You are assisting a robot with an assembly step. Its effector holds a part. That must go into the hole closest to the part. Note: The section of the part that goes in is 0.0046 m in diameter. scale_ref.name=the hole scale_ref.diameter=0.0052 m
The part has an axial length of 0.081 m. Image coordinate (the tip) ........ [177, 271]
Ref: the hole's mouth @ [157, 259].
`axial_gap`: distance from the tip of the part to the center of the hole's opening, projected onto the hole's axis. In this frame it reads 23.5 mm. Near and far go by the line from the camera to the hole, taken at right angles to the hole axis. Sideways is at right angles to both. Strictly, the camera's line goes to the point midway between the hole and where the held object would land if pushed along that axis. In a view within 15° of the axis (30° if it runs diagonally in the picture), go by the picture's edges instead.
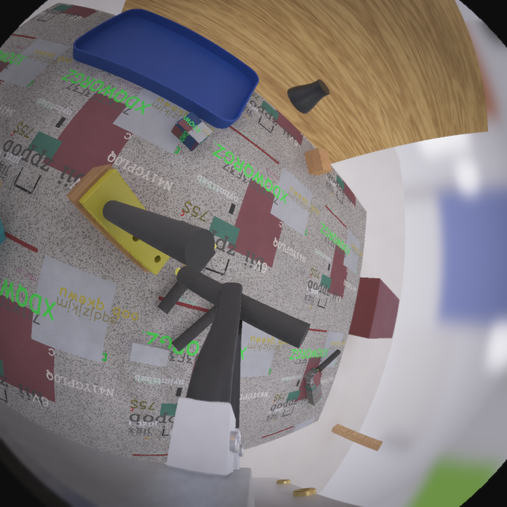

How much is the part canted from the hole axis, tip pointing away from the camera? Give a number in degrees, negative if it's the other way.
0
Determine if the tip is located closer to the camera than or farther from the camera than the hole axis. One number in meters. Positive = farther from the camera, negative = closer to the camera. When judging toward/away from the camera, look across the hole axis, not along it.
-0.0001
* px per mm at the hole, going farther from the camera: 1.1
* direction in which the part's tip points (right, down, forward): [-0.83, -0.30, 0.47]
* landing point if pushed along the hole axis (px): [157, 259]
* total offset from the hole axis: 0.0001 m
